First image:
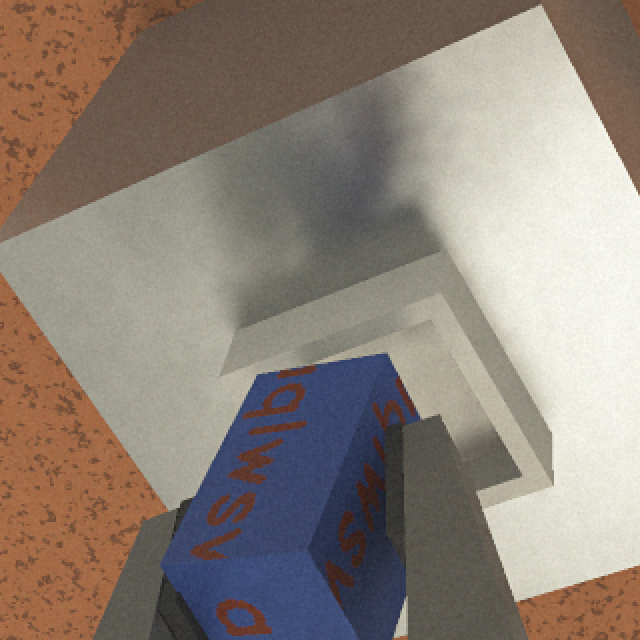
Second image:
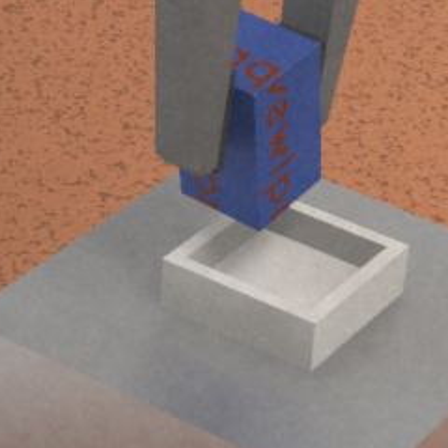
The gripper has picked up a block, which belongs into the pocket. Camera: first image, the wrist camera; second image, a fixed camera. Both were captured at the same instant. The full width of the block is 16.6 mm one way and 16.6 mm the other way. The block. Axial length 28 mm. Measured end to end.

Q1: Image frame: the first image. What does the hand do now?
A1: Swing the block's rear end 8.4° right and 7.0° towards the camera, pivoting on its leading end. Roll it 4.5° counterclockwise, as seen from its rear end. Shift the block 4.2 mm right and 7.8 mm away from the camera. Then guide it straight in.
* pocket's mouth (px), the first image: (386, 431)
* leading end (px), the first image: (351, 419)
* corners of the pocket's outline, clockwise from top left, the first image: (249, 387), (430, 319), (523, 476), (345, 534)
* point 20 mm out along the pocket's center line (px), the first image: (366, 553)
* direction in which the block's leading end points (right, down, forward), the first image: [0.29, -0.48, 0.83]
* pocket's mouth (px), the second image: (287, 252)
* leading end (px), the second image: (251, 186)
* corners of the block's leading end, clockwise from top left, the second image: (181, 193), (243, 142), (321, 179), (259, 232)
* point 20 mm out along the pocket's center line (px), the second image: (296, 146)
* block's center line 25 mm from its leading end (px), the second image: (246, 63)
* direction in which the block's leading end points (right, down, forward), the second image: [0.02, 0.67, 0.74]
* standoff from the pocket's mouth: 8.7 mm
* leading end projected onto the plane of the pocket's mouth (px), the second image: (248, 230)
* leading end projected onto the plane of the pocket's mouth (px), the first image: (361, 372)

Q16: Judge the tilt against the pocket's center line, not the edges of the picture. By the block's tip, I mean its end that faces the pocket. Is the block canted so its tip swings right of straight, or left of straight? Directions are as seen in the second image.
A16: Right

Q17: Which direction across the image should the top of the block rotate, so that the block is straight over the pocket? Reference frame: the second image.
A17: Right
